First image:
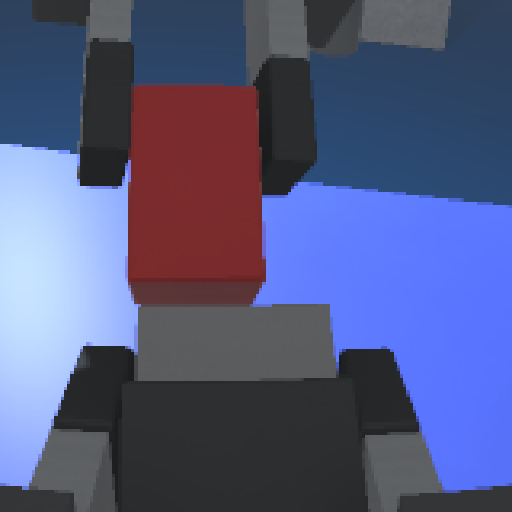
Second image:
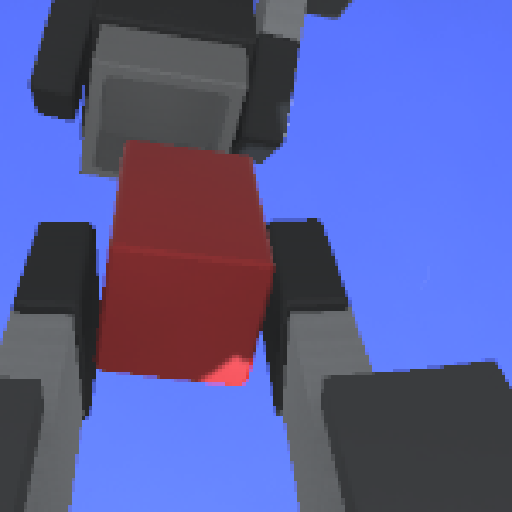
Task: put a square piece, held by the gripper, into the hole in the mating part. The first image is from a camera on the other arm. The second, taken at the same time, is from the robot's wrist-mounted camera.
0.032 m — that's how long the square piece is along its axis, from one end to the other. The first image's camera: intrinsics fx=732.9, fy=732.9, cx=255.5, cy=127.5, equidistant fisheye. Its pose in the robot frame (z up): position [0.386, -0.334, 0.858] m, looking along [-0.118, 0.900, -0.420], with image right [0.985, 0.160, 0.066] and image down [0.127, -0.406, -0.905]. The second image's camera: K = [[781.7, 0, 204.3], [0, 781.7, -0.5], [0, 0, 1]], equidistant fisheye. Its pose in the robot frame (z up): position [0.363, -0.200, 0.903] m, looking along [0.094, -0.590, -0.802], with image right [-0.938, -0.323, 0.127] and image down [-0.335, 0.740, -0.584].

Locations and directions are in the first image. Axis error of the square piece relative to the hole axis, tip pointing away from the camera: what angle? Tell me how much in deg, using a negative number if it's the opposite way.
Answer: 17

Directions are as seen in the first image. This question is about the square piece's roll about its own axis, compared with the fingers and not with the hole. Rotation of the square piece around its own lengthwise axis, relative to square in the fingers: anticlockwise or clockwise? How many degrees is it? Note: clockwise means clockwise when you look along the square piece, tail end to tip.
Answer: clockwise, 9 degrees

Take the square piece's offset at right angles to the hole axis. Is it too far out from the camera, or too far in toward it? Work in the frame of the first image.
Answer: Too far out from the camera, 4.7 mm.

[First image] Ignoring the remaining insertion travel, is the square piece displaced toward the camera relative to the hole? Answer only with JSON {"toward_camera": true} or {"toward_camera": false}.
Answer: {"toward_camera": false}
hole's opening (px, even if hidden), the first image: (230, 343)
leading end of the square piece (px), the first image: (195, 295)
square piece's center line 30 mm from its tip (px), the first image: (193, 120)
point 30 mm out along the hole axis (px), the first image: (223, 177)
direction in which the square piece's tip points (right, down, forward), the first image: [0.04, 0.91, -0.41]
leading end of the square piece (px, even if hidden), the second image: (180, 203)
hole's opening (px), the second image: (158, 133)
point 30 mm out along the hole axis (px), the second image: (144, 272)
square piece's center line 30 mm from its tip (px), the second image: (181, 315)
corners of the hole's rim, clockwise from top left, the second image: (104, 74), (231, 95), (208, 186), (92, 168)
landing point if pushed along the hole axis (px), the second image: (182, 159)
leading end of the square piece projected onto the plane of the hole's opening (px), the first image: (196, 357)
